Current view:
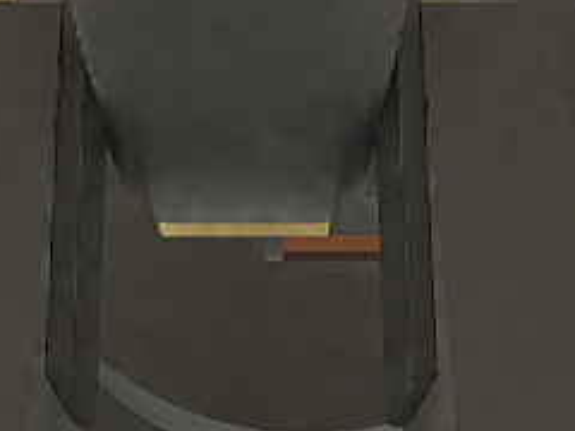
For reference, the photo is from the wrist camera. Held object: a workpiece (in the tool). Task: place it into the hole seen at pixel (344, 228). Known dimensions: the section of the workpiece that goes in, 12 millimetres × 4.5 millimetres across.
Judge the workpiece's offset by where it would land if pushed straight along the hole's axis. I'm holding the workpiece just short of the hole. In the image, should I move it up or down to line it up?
up

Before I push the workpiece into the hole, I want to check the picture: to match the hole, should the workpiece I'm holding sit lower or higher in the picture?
higher

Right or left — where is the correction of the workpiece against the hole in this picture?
Right
